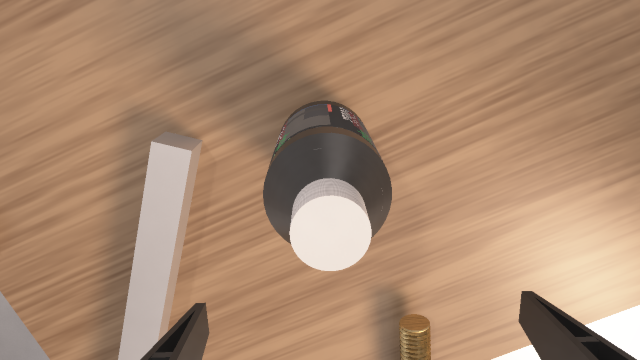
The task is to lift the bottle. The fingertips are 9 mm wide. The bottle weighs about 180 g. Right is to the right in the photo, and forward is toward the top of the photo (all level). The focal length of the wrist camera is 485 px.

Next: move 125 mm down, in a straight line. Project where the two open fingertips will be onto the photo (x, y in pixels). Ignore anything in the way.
(259, 177) and (420, 171)

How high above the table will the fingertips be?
50 mm

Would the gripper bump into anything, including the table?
No
